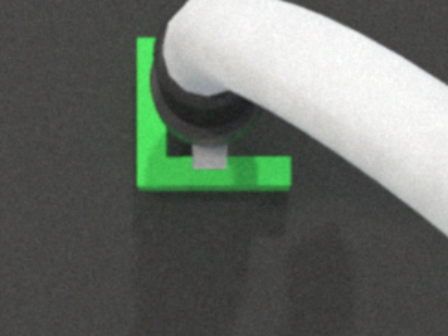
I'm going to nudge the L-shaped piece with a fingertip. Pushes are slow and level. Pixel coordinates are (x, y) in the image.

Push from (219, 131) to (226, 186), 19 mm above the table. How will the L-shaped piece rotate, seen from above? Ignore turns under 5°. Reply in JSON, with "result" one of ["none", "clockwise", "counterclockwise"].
{"result": "clockwise"}

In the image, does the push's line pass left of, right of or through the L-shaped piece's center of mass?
Right of it
